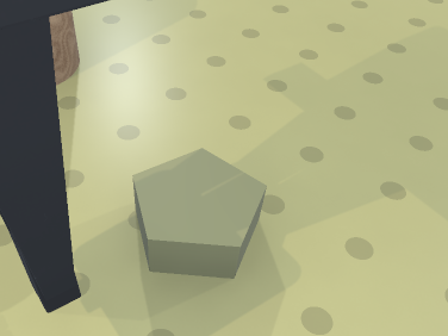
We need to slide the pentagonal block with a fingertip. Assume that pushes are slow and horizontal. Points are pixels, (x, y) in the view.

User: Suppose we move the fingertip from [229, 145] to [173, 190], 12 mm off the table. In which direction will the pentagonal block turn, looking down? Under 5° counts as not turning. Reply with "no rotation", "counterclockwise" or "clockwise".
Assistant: counterclockwise
